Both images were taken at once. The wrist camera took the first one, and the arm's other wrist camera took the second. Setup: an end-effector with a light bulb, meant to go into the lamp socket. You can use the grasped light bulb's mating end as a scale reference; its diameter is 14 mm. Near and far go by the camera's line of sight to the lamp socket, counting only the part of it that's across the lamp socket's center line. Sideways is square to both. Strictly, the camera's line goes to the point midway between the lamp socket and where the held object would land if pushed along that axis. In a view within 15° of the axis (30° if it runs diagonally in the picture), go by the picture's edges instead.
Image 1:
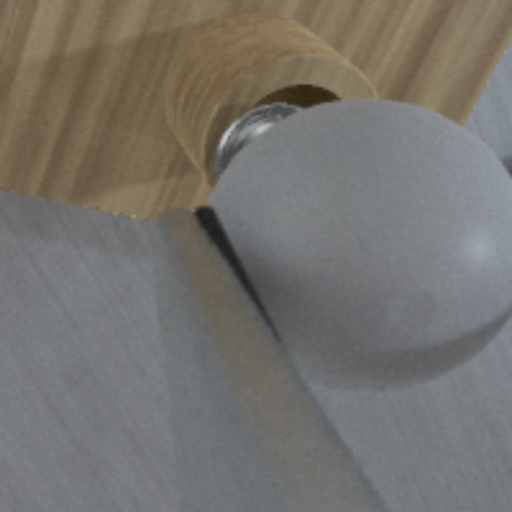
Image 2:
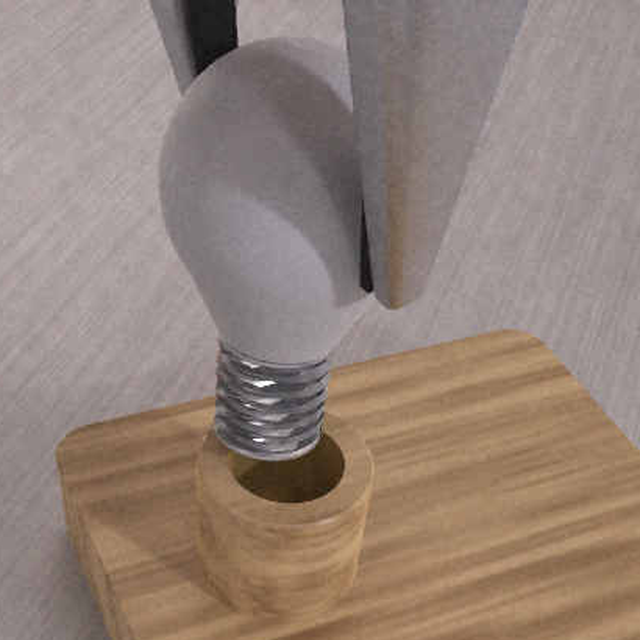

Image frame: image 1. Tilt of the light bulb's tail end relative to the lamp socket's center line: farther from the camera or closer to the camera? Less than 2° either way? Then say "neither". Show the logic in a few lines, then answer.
If it were straight, the light bulb would be seen about 31° from end-on
It's seen about 22° from end-on
Its tail end leans 31 - 22 = 9° closer to the camera, so its leading end points farther from the camera
Answer: closer
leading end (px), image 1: (271, 155)
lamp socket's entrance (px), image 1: (291, 140)
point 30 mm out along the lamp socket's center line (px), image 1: (399, 256)
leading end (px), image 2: (267, 431)
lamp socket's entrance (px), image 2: (286, 460)
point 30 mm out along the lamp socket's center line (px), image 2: (306, 254)
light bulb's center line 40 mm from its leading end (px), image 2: (302, 98)
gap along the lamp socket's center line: 2.7 mm
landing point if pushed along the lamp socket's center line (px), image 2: (265, 446)
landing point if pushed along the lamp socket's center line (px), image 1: (263, 146)

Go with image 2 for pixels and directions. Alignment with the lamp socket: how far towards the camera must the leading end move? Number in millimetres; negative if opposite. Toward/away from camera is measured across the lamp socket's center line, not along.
+2.1

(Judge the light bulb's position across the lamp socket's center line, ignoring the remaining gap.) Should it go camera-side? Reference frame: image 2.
Yes.
